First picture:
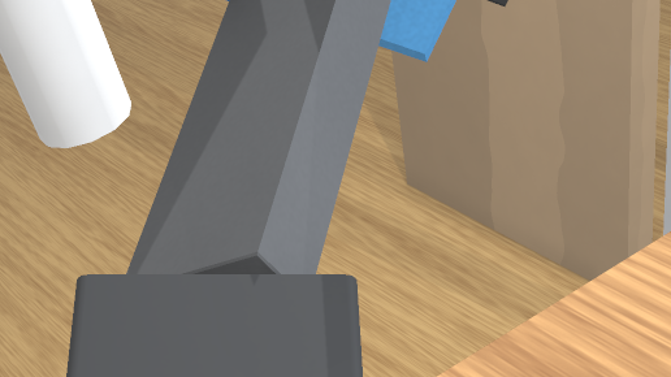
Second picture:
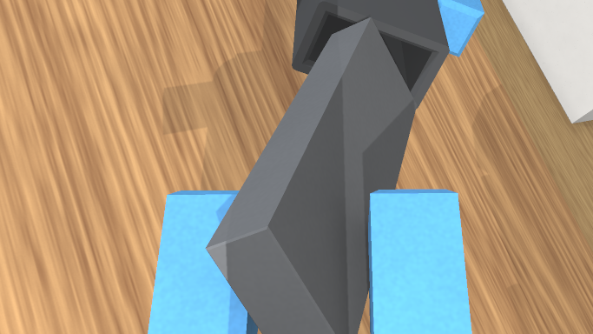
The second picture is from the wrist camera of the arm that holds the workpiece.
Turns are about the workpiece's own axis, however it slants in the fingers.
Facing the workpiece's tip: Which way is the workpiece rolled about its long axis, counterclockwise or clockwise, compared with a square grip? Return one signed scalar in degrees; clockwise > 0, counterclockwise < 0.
+28

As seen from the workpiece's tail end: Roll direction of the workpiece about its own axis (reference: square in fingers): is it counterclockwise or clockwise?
Counterclockwise

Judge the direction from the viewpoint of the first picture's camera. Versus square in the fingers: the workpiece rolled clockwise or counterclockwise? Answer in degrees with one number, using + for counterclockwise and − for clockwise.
-28
